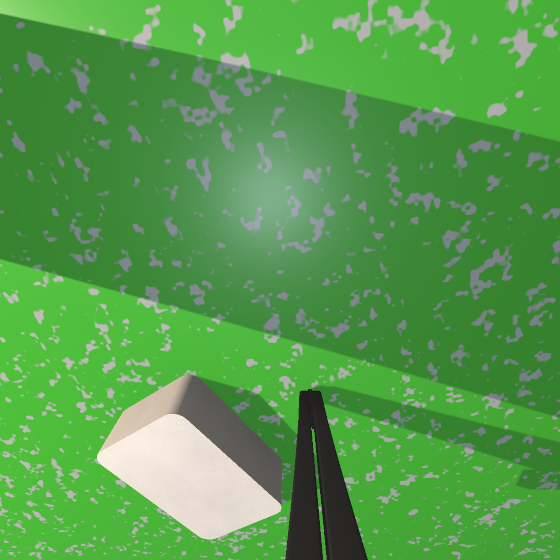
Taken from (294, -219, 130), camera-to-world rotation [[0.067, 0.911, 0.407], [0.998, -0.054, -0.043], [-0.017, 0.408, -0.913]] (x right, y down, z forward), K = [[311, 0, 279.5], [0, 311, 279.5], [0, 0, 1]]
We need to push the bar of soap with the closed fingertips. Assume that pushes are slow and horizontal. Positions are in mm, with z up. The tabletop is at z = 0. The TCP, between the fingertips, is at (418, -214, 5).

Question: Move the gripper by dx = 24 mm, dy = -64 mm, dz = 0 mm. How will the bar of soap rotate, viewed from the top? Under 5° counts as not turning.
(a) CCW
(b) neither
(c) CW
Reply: a

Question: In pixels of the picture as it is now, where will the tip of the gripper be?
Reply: (197, 433)

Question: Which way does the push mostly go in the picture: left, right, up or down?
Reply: left

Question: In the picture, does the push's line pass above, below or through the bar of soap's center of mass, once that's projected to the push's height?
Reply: Above it
